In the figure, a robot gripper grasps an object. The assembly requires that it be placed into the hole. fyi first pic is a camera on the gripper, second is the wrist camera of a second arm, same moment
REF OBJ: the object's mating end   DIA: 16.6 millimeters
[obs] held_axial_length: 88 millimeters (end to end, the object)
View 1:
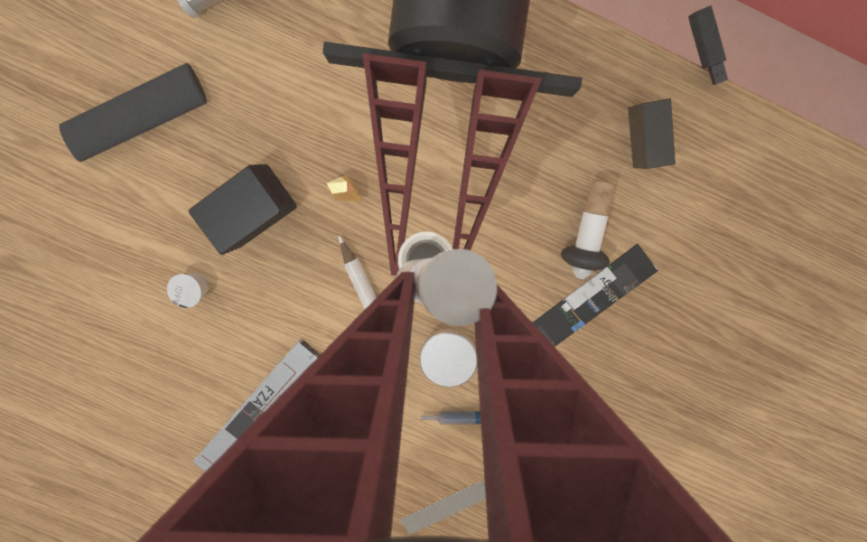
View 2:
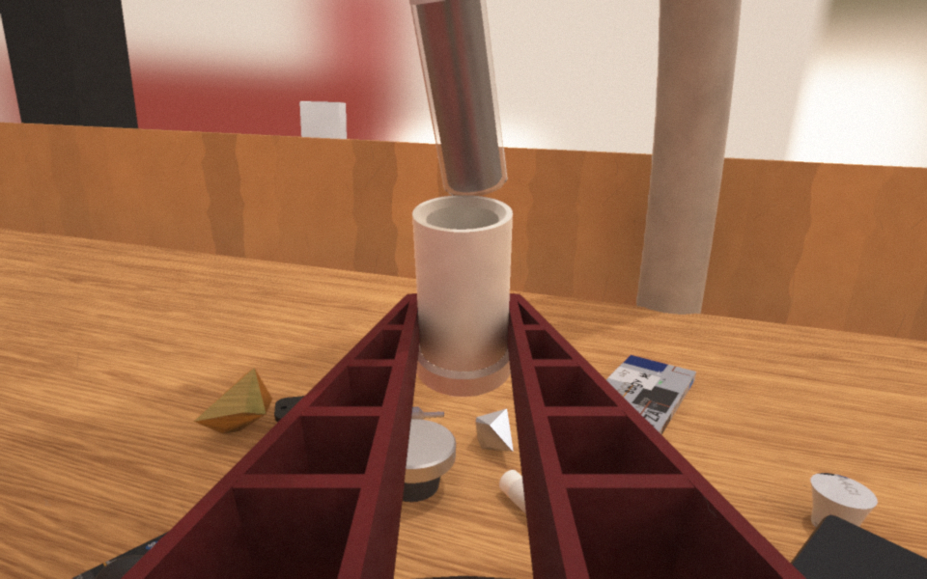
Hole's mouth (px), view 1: (426, 260)
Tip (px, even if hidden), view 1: (415, 279)
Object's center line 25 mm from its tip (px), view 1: (424, 280)
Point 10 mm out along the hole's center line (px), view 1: (426, 259)
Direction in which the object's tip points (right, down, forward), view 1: [-0.16, -0.01, 0.99]
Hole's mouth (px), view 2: (462, 212)
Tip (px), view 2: (475, 185)
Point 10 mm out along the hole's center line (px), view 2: (462, 172)
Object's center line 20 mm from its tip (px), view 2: (464, 107)
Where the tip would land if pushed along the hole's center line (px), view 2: (475, 199)
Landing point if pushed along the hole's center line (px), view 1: (415, 278)
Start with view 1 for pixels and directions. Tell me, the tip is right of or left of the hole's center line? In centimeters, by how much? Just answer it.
0.46 cm left
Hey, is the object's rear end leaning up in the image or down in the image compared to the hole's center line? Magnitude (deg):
0 deg
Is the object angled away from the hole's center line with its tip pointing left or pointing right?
Left
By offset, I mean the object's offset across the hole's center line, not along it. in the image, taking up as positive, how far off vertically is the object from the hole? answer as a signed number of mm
-8.2 mm
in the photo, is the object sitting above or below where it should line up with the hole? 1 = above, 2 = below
2
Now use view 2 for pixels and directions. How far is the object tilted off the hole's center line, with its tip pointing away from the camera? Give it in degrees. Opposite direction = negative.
1
